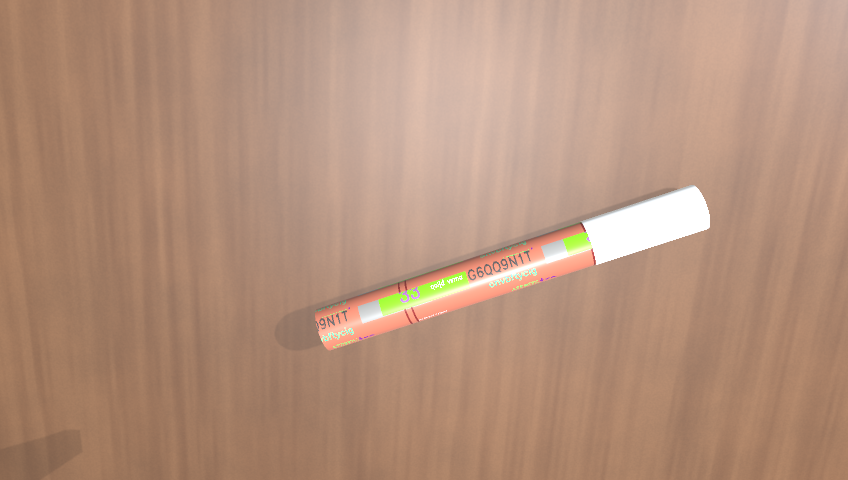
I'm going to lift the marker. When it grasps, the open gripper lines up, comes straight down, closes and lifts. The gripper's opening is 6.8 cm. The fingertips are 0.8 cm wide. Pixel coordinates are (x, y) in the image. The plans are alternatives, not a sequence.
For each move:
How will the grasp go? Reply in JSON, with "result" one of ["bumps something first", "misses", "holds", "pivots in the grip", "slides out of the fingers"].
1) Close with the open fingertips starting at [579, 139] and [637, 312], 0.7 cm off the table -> {"result": "holds"}
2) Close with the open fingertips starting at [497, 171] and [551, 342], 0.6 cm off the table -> {"result": "holds"}
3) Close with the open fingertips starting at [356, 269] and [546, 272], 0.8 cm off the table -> {"result": "bumps something first"}
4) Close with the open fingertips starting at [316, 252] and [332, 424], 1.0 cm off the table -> {"result": "slides out of the fingers"}
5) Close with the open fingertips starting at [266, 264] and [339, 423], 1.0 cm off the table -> {"result": "misses"}
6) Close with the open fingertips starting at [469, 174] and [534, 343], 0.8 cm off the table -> {"result": "holds"}
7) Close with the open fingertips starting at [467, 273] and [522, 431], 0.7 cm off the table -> {"result": "bumps something first"}
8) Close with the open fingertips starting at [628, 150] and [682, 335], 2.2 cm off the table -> {"result": "misses"}
